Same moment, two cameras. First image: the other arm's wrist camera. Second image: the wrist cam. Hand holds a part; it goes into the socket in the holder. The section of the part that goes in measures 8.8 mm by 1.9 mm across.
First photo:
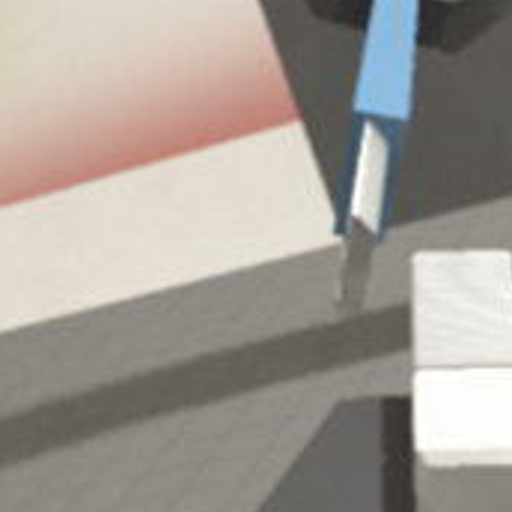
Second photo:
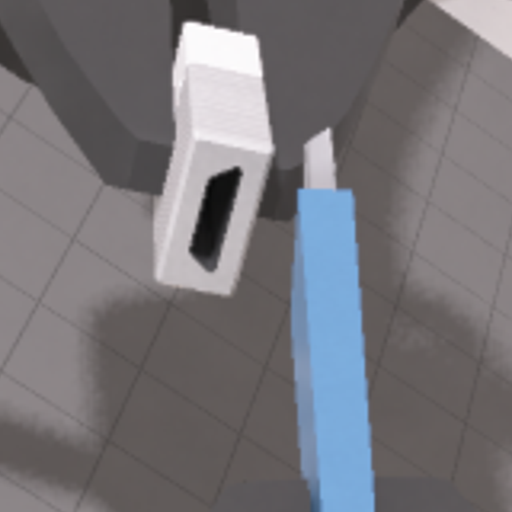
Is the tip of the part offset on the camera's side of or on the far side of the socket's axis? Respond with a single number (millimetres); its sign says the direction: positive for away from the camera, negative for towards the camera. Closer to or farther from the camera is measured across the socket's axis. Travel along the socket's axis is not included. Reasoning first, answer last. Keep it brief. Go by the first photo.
The first photo: tip at [355, 271], socket at [461, 339]
The second photo: tip at [315, 179], socket at [213, 218]
Let g be the gap along the axis, d the offset away from the first photo's camera, and s the offset to the right in the first photo
s ≈ -7.0 mm
In the first photo it looks 4.9 mm out along the axis: 0.5 g - 0.86 d - 0.05 s = 4.9
In the second photo it looks -2.4 mm out along the axis: 0.45 g + 0.85 d - 0.27 s = -2.4
Solving: g = 0.2 mm, d = -5.2 mm
=> -5.2
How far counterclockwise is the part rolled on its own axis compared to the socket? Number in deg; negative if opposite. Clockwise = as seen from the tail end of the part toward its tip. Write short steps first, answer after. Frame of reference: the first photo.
Across its tip, its midline runs from [341, 268] to [369, 274]
Matched to the socket, that would run from [341, 271] to [369, 271]
So it's rolled about 12° counterclockwise
=> 12
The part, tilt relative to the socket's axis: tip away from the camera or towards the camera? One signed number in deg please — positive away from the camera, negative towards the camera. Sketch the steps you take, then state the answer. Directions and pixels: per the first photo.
Tip at [355, 271]
30 mm back along its center line: [382, 83]
If it were straight, that would be at [360, 91]
The difference has a component of 7.4 px towards the camera
At about 11.9 px/mm, that's 7.4 / 11.9 = 0.6 mm
Its tail end leans asin(0.6 / 30) = 1° that way, so its tip points away from the camera
=> 1
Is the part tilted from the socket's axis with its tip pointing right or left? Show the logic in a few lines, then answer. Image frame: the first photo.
Tip at [355, 271]
30 mm back along its center line: [382, 83]
If it were straight, that would be at [360, 91]
The difference has a component of 21.8 px right
At about 12.61 px/mm, that's 21.8 / 12.61 = 1.7 mm
Its tail end leans asin(1.7 / 30) = 3° that way, so its tip points left
=> Left
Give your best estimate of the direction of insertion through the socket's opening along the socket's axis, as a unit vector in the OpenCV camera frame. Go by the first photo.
[0.00, 0.55, -0.84]
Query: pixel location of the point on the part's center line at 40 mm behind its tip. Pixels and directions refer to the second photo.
[334, 439]
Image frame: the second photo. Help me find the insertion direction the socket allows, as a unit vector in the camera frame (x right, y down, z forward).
[-0.04, -0.57, 0.82]
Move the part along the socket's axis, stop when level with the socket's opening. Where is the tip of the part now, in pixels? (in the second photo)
[315, 177]
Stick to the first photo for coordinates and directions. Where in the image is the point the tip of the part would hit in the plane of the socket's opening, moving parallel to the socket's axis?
[355, 273]
